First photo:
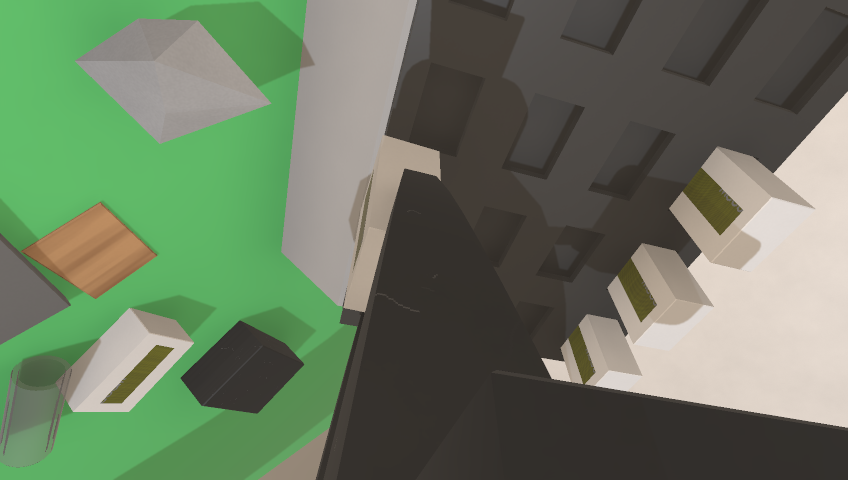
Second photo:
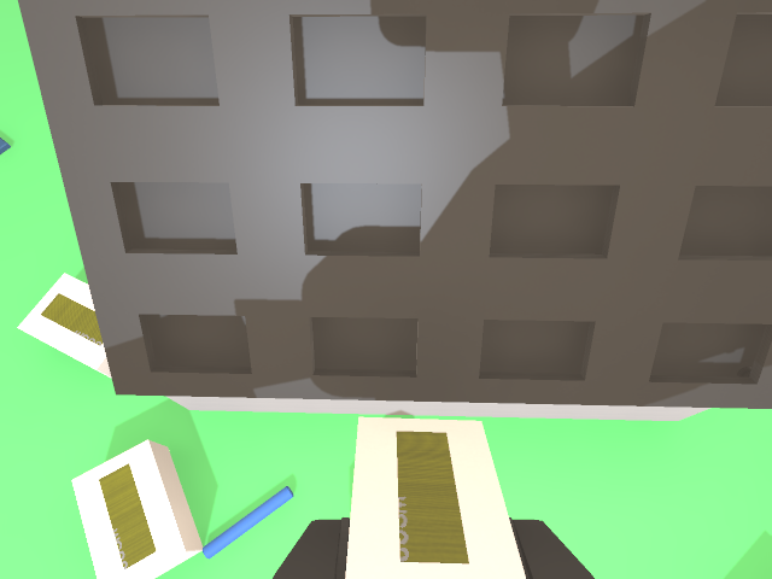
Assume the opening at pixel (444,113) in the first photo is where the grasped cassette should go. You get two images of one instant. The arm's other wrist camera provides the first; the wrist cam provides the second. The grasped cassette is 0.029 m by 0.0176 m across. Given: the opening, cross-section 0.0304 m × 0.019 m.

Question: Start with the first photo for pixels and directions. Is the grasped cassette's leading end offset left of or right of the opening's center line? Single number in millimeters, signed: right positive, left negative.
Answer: -16

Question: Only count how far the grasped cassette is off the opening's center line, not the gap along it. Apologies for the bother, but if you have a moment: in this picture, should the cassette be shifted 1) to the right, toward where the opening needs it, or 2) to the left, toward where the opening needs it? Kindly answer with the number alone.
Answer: 1
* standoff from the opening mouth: 27 mm

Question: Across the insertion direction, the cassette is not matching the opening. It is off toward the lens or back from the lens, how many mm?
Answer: Back from the lens, 11 mm.

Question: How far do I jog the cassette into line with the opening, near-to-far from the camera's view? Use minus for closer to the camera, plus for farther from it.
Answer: -11 mm
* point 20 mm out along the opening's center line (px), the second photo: (357, 387)
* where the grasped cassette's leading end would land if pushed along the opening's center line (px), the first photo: (400, 142)
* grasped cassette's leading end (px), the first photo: (398, 181)
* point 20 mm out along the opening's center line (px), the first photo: (447, 139)
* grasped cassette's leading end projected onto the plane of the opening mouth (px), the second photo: (415, 385)
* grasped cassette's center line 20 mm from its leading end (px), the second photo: (423, 514)

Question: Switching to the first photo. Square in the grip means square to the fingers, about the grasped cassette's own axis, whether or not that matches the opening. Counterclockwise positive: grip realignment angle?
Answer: +2°

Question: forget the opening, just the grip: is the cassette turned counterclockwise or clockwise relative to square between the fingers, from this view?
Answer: clockwise
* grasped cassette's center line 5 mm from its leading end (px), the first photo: (397, 190)
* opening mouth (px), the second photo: (364, 347)
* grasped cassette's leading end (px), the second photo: (417, 447)

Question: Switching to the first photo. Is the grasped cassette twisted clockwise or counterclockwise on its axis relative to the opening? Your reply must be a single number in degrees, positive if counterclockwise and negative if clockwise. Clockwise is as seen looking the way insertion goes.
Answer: -2

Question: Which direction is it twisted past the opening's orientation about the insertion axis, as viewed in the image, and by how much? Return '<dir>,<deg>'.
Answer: clockwise,2
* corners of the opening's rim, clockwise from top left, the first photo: (431, 62), (485, 78), (456, 157), (407, 144)

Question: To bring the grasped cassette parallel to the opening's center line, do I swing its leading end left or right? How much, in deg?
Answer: left, 1°
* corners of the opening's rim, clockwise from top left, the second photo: (309, 316), (418, 318), (416, 377), (312, 375)

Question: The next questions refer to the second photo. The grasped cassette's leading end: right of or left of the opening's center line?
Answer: right
